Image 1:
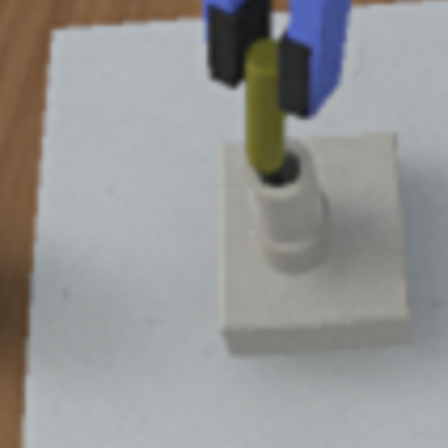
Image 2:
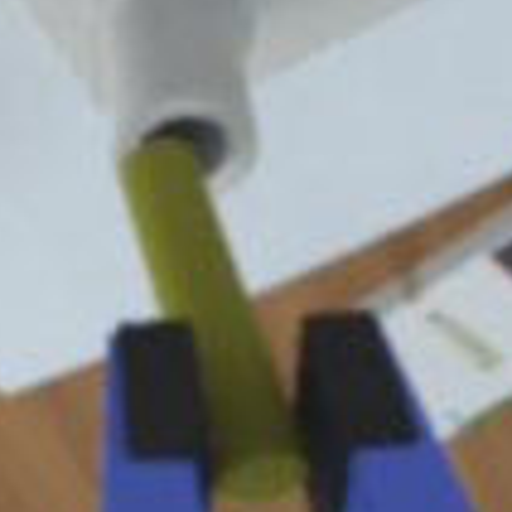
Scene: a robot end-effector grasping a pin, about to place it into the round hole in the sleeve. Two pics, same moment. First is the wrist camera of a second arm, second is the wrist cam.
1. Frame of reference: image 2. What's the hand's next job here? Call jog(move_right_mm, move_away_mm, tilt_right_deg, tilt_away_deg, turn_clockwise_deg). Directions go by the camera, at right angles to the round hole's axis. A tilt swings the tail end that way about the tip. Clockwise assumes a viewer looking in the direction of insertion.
jog(3.1, 0.5, -8, -1, 0)
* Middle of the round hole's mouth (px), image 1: (278, 167)
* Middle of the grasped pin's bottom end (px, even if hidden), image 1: (265, 156)
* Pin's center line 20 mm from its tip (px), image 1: (266, 112)
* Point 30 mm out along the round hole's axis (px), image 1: (261, 91)
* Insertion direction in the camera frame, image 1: [0.05, 0.62, 0.79]
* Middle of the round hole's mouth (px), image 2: (185, 153)
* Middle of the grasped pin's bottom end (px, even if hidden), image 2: (156, 165)
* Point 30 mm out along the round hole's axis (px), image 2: (211, 363)
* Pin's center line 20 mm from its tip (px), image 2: (201, 298)
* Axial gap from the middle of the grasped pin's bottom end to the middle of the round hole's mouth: 2.0 mm
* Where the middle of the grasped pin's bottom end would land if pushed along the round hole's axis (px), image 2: (155, 153)
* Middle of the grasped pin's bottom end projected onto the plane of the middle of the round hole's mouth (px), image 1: (266, 161)

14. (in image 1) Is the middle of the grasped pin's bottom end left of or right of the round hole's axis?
Left

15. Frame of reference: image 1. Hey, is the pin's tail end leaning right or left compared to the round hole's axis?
Right
